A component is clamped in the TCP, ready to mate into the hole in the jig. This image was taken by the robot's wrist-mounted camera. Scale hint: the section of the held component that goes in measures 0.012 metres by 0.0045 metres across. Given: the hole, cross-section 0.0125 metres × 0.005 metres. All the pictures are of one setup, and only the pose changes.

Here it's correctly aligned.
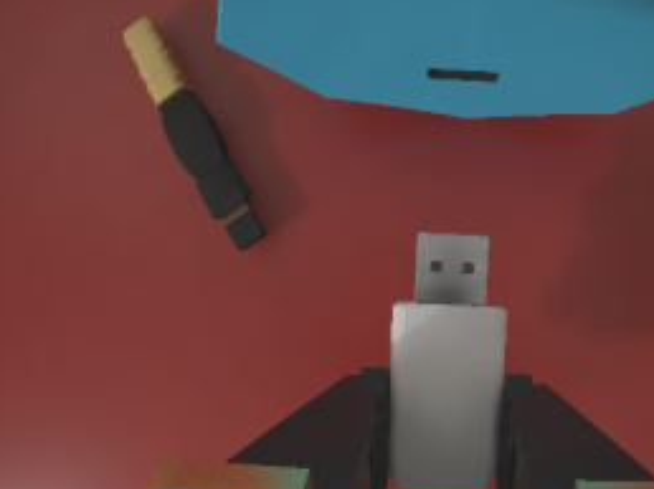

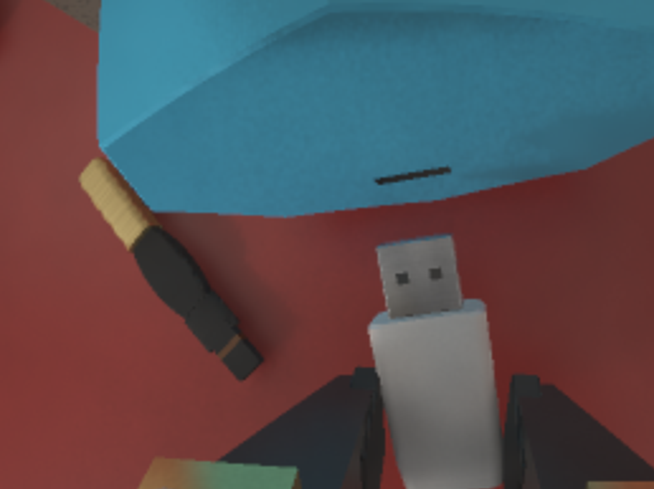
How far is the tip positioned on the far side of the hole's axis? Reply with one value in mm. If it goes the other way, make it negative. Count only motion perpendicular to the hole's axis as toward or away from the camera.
-2.8

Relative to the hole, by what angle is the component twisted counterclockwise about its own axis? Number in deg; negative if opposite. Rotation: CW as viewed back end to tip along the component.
0

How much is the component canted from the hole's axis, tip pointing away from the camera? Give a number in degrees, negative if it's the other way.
-14

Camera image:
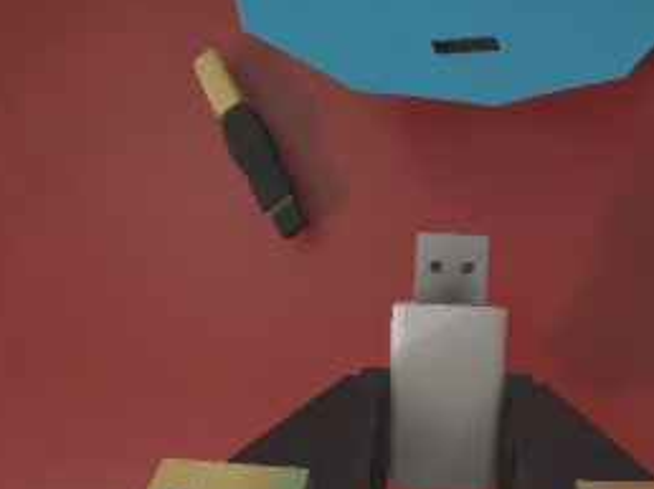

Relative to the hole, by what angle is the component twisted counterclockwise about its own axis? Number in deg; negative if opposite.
-12

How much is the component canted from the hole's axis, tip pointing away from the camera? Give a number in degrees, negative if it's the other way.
-10

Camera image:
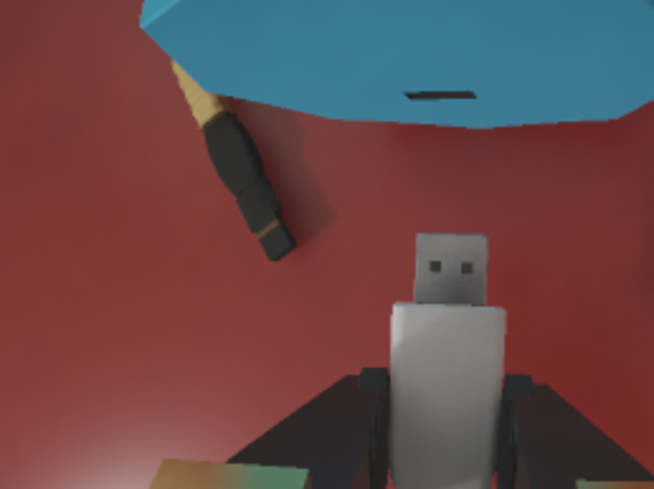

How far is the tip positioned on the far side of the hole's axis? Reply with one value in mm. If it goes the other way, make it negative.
-2.0

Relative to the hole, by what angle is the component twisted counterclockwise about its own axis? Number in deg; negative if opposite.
-12

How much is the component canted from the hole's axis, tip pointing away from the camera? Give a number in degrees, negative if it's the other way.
4

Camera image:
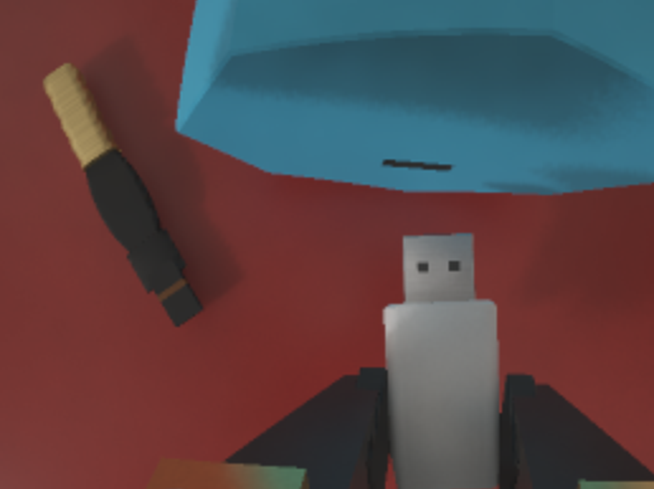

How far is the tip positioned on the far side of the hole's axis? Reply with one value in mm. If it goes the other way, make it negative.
-0.9

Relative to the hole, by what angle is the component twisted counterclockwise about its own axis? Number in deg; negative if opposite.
13

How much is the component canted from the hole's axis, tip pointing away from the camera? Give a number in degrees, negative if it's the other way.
5

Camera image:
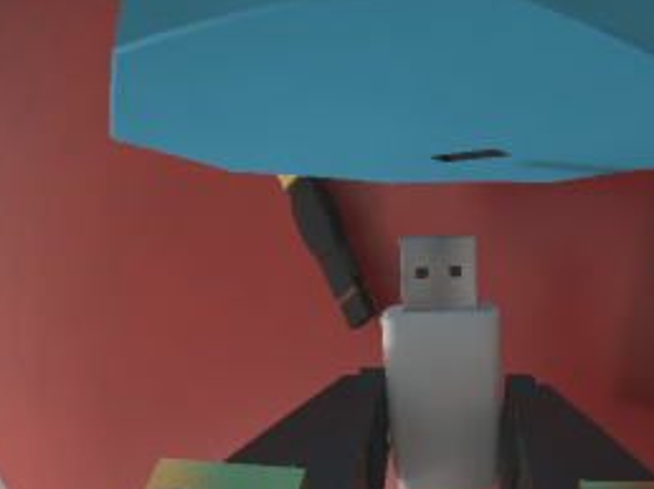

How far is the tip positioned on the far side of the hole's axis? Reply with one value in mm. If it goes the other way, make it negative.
4.7

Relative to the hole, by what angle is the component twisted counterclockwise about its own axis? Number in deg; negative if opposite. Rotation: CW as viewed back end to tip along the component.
-35

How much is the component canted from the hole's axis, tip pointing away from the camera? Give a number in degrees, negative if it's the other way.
-8

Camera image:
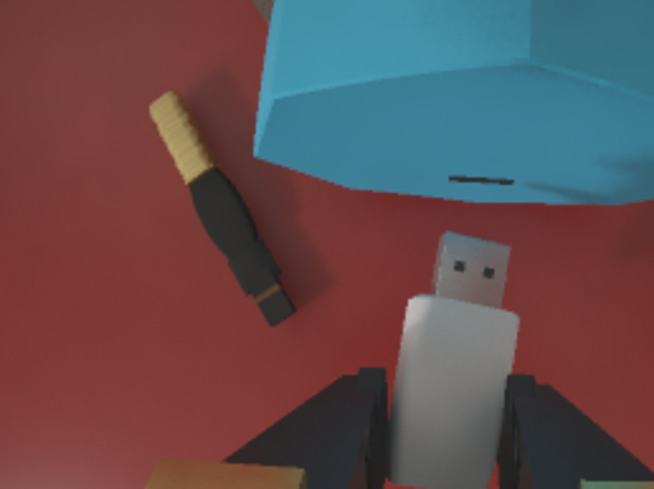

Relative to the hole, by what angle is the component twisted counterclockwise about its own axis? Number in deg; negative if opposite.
-15

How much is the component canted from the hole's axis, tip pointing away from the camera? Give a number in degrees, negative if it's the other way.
8

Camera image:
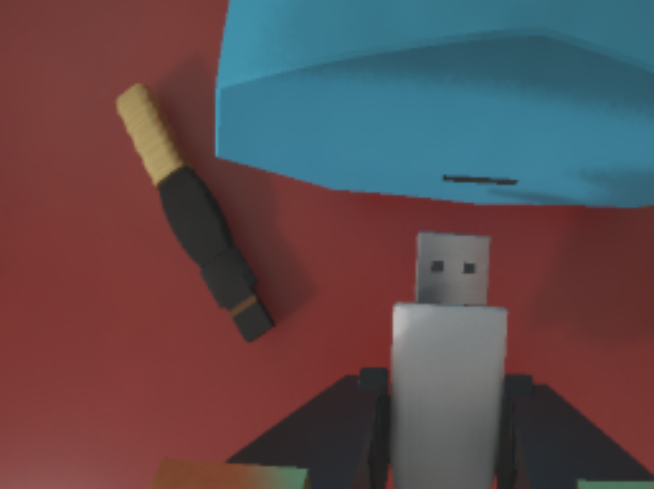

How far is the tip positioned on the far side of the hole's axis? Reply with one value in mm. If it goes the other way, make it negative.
2.3

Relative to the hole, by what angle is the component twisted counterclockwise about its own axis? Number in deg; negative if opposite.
-6

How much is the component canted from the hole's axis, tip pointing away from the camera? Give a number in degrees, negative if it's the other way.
0
